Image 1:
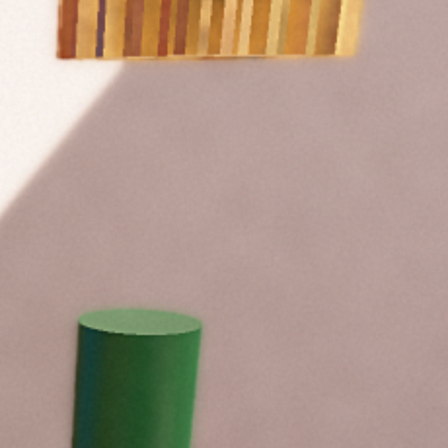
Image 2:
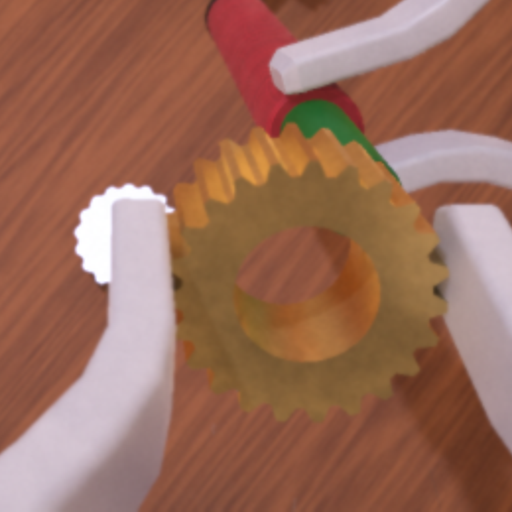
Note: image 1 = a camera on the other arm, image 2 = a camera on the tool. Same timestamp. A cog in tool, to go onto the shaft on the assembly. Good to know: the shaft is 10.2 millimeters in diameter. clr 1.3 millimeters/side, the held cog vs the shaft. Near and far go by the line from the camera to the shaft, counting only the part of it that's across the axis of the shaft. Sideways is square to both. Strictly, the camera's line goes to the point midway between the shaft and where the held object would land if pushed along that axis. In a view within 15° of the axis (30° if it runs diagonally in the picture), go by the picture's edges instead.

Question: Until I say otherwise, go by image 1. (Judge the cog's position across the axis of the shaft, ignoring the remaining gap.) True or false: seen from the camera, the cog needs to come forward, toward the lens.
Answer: True
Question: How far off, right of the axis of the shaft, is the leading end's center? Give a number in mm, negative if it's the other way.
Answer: +3
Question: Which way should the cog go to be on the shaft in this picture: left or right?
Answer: left
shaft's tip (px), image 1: (139, 320)
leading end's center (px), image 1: (200, 58)
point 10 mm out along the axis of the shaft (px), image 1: (148, 195)
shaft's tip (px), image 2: (359, 197)
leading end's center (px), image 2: (284, 244)
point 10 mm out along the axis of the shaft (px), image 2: (381, 229)
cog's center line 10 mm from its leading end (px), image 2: (303, 288)
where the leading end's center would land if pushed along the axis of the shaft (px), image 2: (256, 176)
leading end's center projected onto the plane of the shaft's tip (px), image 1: (179, 294)
